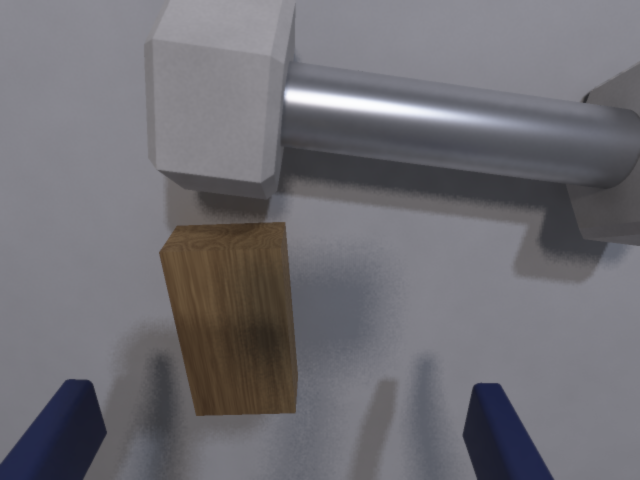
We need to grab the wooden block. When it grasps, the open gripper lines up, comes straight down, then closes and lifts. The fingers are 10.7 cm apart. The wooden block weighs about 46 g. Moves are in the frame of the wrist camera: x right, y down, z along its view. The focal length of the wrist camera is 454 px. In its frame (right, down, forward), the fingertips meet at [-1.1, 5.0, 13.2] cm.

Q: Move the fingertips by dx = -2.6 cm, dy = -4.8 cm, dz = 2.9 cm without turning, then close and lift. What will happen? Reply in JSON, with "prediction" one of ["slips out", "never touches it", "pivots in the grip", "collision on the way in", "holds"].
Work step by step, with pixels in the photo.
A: Open fingertips: [67, 242] and [368, 244]
Their height above the table: 1.9 cm
Way in: clear.
The fingers overlap it by 0.3 cm from their tips.
Width at the pads: 4.3 cm
Once gripped, the pads press on it head-on.
Weight: about 46 g
Center of mass: [238, 323], 3.6 cm horizontally from the middle of where it's gripped
The pads can hold that.
Answer: {"prediction": "holds"}

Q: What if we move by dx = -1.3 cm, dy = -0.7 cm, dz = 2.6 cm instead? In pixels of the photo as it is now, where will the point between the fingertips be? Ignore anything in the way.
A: [253, 361]

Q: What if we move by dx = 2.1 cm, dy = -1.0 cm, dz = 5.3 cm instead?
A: [344, 336]

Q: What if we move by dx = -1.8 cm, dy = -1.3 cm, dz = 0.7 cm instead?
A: [227, 360]

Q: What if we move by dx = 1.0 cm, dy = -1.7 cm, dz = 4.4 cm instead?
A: [319, 324]
